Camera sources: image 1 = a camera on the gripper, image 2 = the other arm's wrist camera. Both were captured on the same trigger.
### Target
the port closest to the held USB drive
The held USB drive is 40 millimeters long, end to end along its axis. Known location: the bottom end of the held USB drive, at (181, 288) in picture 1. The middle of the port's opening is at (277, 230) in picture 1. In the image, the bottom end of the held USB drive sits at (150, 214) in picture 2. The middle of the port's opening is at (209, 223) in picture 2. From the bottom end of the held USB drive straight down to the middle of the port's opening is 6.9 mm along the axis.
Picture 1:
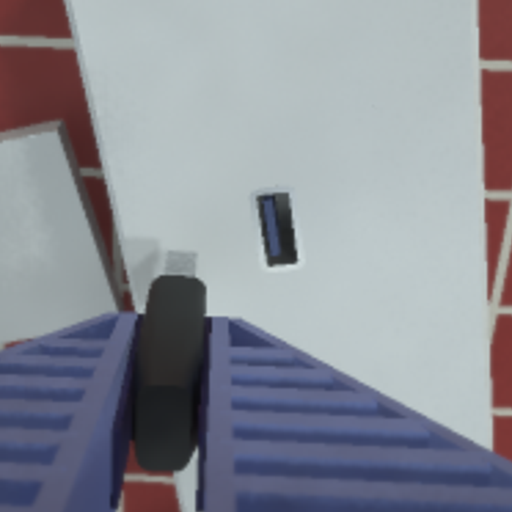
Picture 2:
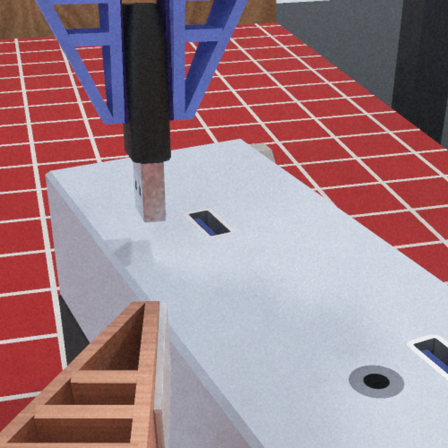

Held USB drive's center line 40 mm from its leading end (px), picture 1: (163, 428)
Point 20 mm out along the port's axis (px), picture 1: (279, 300)
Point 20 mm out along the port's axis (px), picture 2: (208, 135)
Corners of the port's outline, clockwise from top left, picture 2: (187, 214), (207, 210), (231, 232), (210, 236)
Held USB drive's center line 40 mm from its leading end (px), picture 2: (139, 4)
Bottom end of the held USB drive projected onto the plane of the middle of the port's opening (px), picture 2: (152, 244)
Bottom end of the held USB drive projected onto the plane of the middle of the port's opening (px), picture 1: (184, 265)

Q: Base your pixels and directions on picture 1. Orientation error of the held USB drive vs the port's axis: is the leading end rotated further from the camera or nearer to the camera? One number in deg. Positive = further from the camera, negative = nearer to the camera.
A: 9

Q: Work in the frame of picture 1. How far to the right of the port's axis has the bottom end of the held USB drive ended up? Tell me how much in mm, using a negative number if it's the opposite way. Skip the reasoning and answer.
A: -13.9

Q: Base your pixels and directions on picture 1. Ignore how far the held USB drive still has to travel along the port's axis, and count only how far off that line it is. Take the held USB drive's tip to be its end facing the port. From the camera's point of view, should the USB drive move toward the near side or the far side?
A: Toward the near side.

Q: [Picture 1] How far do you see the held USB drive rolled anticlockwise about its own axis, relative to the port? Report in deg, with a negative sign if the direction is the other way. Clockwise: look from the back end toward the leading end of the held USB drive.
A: -11

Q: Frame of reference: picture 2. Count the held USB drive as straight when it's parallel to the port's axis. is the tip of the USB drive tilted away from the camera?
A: no
